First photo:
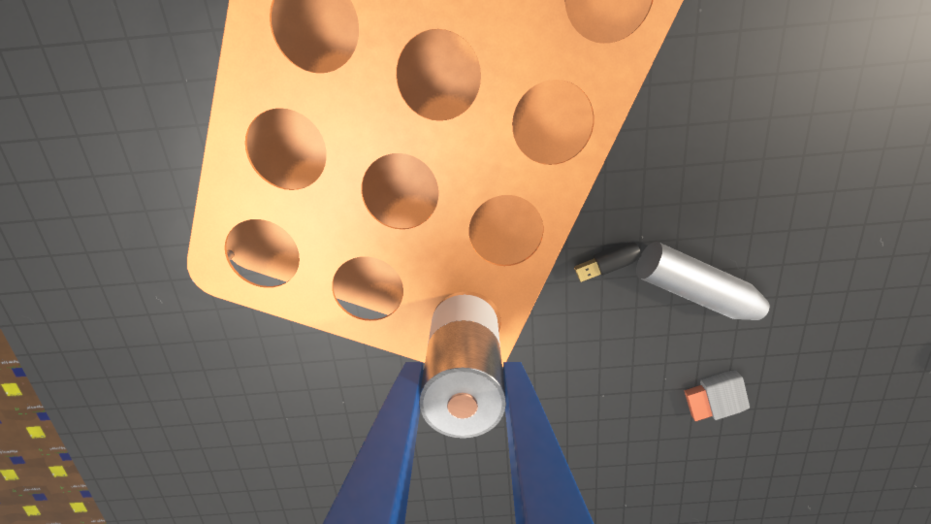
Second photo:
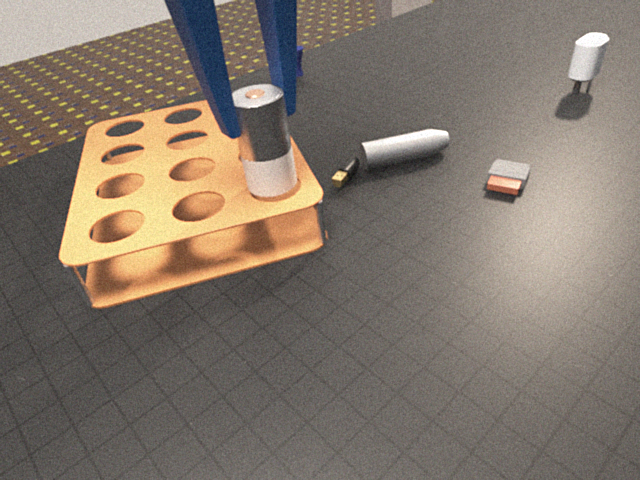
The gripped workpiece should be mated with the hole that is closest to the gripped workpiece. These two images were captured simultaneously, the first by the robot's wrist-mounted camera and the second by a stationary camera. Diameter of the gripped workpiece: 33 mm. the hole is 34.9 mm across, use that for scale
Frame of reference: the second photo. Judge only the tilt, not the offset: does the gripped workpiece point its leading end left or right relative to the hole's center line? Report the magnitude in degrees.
right, 0.4°
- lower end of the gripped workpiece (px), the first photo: [464, 324]
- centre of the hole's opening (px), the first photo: [466, 322]
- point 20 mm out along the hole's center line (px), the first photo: [466, 343]
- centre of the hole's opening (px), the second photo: [275, 187]
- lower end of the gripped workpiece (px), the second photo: [272, 183]
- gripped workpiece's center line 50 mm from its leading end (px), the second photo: [258, 112]
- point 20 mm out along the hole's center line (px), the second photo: [270, 161]
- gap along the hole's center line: 3 mm
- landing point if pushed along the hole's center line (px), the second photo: [273, 187]
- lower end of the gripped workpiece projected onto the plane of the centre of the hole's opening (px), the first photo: [464, 320]
